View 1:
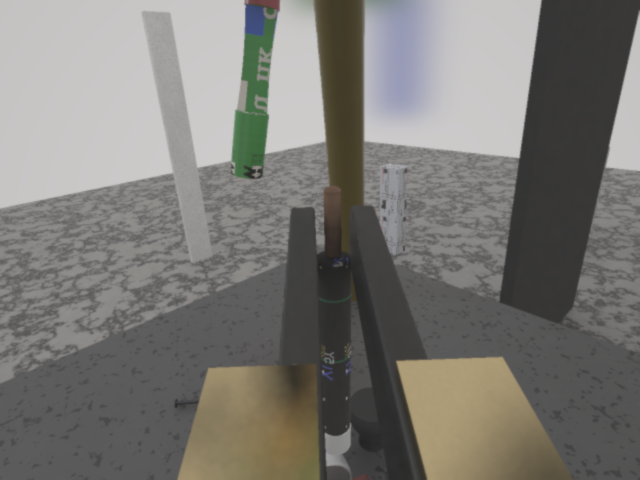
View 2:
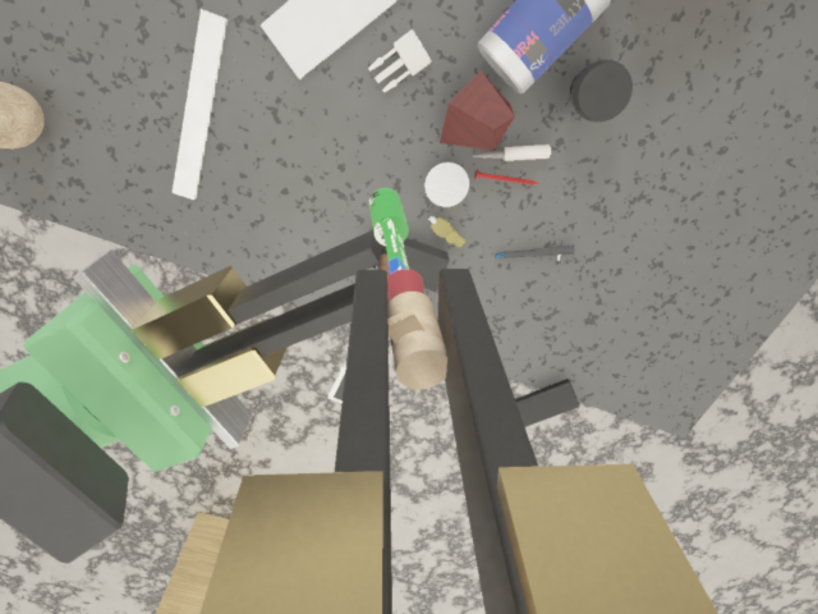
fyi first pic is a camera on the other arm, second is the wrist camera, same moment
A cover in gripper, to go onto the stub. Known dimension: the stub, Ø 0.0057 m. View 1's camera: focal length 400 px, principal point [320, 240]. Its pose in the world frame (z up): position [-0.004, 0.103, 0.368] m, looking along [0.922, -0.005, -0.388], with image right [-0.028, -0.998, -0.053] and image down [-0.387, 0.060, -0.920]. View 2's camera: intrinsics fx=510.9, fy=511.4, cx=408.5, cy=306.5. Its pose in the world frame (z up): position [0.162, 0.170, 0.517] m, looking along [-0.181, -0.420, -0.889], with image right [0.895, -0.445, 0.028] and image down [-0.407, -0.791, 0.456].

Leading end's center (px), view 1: [246, 175]
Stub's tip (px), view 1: [332, 187]
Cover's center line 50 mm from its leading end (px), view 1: [261, 16]
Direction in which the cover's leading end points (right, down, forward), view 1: [-0.16, 0.92, 0.36]
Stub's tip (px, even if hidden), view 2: [384, 283]
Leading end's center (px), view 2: [384, 202]
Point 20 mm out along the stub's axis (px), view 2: [384, 308]
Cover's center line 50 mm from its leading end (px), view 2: [402, 280]
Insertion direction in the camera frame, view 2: [-0.04, -0.48, 0.88]
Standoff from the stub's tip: 1.1 mm
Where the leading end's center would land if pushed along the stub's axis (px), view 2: [384, 201]
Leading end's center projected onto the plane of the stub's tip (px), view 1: [246, 178]
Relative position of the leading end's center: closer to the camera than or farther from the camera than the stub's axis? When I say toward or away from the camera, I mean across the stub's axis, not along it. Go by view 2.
Closer
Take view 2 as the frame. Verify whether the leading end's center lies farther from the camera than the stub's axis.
No
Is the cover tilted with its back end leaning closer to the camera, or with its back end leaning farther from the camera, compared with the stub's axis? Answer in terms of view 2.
Farther
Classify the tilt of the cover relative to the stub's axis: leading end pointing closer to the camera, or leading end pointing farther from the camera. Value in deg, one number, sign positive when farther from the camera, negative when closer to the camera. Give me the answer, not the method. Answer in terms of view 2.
-9
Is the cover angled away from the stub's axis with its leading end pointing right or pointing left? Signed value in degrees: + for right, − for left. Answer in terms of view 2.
-6
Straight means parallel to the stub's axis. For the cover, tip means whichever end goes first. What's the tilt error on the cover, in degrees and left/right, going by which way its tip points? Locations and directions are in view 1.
10° left
